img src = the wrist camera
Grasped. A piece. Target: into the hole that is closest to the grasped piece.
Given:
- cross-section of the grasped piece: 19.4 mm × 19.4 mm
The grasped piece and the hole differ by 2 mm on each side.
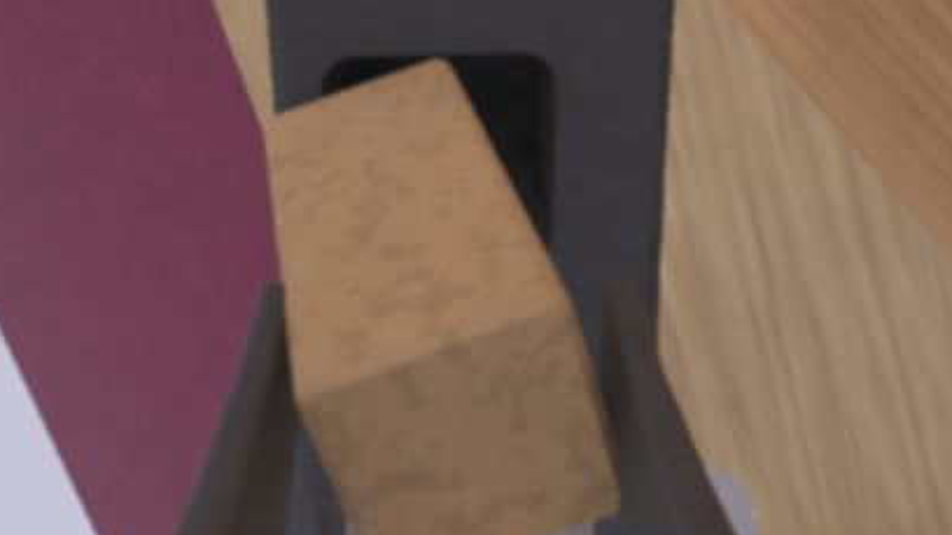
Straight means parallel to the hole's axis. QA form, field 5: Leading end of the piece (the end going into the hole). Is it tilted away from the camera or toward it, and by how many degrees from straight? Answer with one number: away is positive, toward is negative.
3°
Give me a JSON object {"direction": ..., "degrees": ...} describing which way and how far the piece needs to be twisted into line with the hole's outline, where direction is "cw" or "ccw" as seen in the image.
{"direction": "cw", "degrees": 16}
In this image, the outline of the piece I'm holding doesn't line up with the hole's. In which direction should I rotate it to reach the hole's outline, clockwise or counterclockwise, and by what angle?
Clockwise, 16°.
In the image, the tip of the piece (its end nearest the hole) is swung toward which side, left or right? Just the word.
left
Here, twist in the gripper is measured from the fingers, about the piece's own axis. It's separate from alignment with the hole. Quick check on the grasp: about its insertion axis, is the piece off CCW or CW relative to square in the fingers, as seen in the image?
CCW
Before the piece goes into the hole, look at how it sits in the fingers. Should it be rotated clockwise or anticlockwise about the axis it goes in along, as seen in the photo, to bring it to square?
It should be rotated clockwise.
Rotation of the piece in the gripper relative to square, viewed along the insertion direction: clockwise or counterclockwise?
Counterclockwise
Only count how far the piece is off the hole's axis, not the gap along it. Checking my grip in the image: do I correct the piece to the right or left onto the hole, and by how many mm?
Right, 5.7 mm
